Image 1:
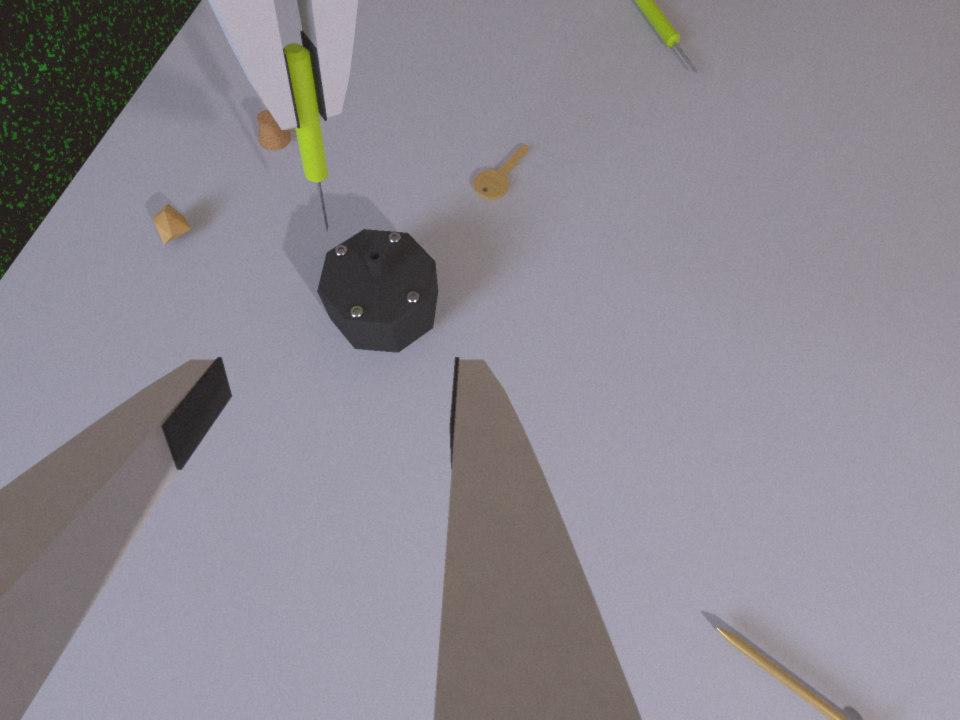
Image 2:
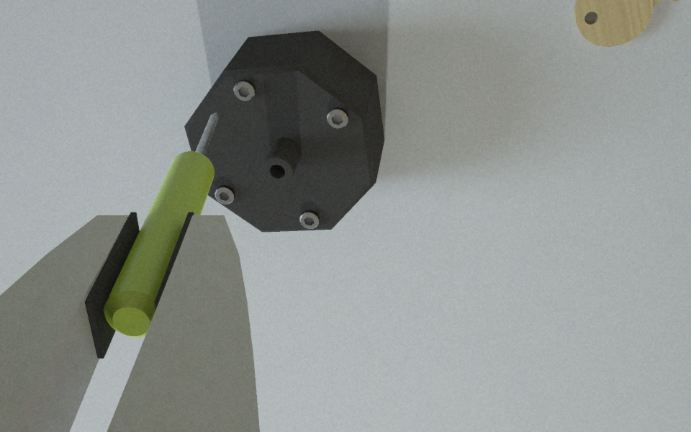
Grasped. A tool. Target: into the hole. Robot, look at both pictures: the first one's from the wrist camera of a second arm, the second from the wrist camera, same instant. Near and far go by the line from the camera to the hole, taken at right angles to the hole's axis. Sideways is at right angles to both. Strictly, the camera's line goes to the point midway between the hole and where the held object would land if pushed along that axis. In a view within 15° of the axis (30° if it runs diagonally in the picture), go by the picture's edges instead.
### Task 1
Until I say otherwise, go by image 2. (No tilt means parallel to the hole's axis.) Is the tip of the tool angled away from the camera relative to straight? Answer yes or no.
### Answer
yes

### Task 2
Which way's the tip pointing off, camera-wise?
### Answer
Away from the camera.

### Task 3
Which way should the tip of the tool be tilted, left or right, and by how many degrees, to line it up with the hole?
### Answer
Right, 5.5 degrees

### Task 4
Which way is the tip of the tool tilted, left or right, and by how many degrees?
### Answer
Left, 5.5 degrees

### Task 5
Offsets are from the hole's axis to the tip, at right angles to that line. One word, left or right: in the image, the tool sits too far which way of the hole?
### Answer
left

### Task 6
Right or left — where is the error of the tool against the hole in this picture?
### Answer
Left

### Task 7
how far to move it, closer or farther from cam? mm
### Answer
farther, 11.5 mm
